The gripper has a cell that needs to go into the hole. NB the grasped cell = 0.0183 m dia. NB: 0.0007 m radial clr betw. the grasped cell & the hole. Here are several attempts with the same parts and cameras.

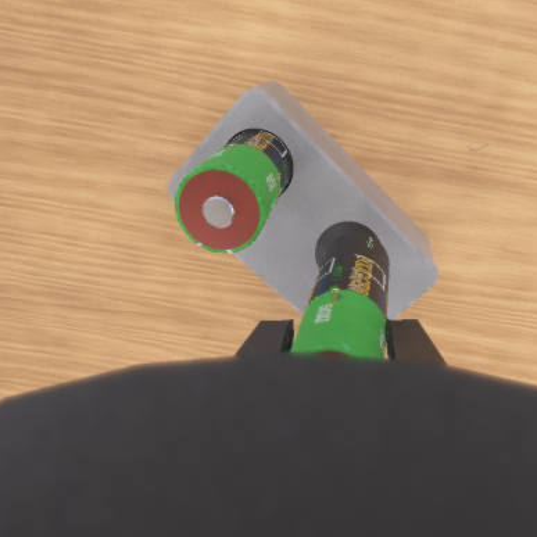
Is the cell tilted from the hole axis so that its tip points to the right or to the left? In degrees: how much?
Right, 3°
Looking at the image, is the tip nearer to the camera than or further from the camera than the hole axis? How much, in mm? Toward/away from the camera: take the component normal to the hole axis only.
Nearer, 1.0 mm
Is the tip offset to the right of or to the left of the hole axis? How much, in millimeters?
Right, 2.4 mm

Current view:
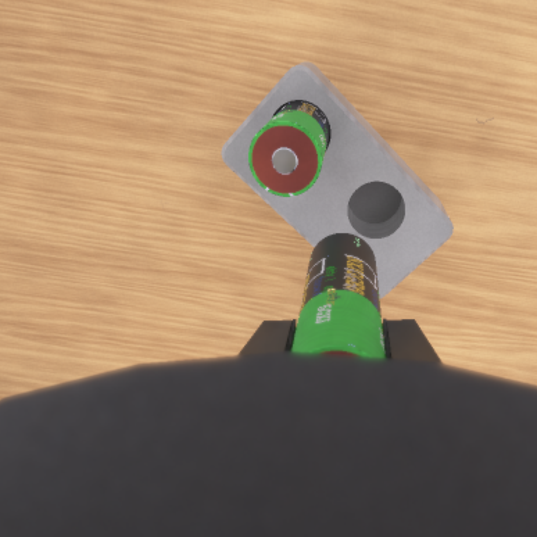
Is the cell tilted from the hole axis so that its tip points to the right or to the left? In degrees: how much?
0°
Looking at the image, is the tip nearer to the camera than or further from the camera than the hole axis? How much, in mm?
Further, 2.9 mm
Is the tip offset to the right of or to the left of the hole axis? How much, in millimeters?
Left, 10.9 mm

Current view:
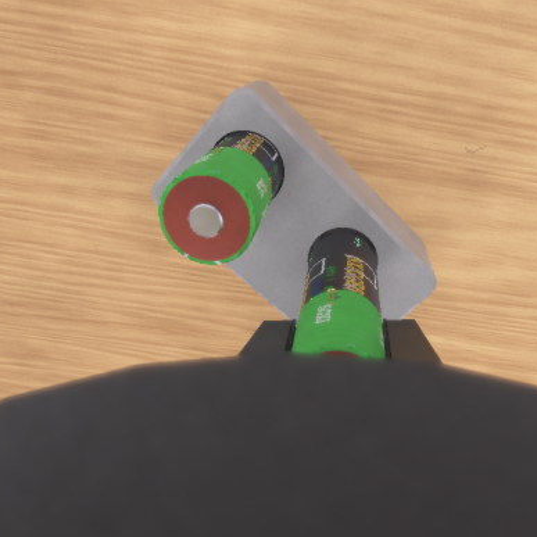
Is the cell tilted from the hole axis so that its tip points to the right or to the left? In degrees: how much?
0°
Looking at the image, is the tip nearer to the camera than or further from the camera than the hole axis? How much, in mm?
0.0 mm
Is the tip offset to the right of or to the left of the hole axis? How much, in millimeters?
0.0 mm

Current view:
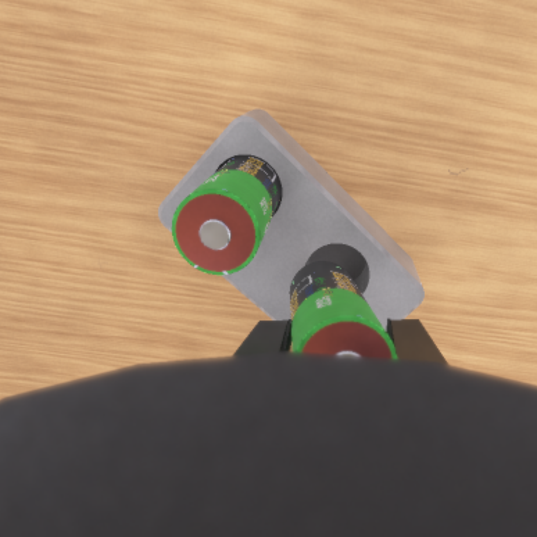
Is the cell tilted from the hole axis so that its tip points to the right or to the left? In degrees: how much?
Left, 5°
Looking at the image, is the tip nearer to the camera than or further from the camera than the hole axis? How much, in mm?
Further, 1.1 mm
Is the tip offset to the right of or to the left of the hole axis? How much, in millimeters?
Left, 4.0 mm

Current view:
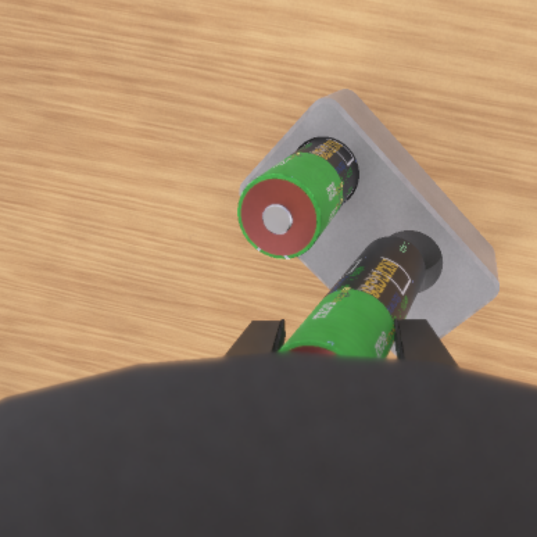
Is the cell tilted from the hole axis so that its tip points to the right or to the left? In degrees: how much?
Right, 6°
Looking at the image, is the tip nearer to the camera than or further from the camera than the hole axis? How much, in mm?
Nearer, 1.8 mm
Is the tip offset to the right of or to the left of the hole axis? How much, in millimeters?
Left, 4.1 mm

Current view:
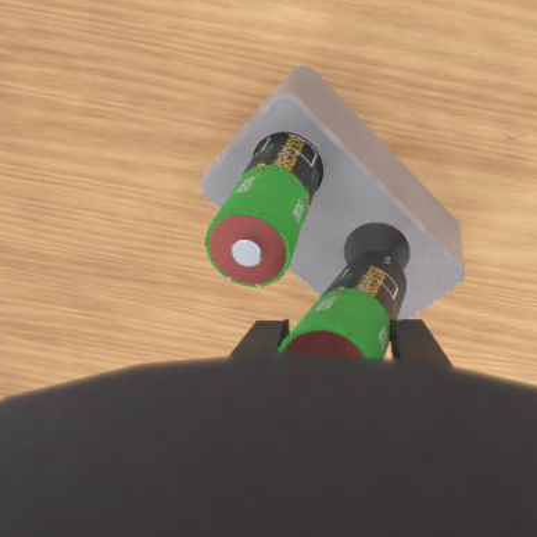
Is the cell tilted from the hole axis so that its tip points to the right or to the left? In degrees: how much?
Right, 6°
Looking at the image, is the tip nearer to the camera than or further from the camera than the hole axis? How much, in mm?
Further, 1.7 mm
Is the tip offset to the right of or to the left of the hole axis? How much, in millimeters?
Right, 0.3 mm

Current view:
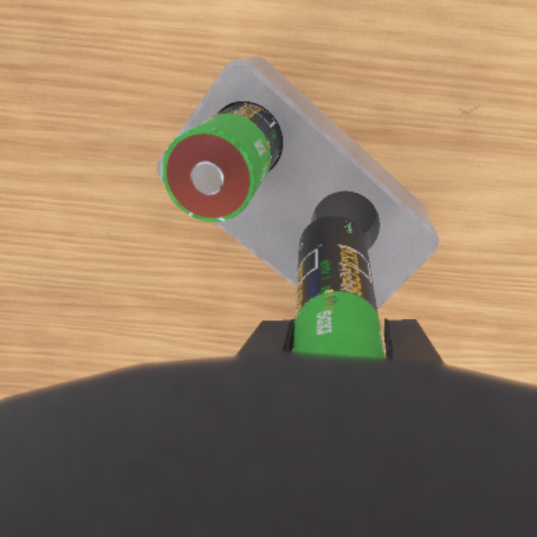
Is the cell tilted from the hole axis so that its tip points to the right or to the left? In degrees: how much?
Left, 4°
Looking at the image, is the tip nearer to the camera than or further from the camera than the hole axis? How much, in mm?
Further, 2.8 mm
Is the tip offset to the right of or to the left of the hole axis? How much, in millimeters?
Left, 3.1 mm

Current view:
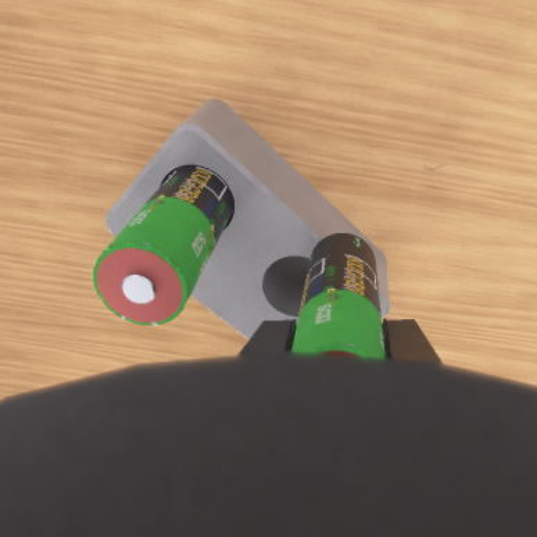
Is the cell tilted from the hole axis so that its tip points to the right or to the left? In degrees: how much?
0°
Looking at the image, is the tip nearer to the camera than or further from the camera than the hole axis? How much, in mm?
Nearer, 9.8 mm
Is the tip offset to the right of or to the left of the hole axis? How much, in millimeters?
Right, 11.8 mm
